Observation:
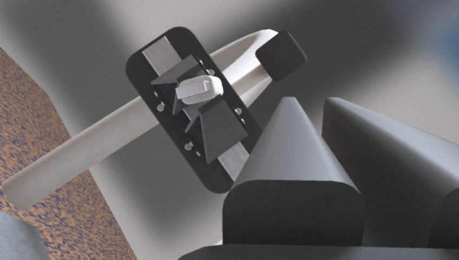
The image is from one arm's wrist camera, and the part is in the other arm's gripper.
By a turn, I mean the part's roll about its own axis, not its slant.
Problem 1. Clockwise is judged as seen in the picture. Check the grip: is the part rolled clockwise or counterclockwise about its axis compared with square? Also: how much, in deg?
21° clockwise
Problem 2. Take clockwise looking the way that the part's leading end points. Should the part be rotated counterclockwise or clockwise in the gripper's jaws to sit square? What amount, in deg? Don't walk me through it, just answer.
21° clockwise
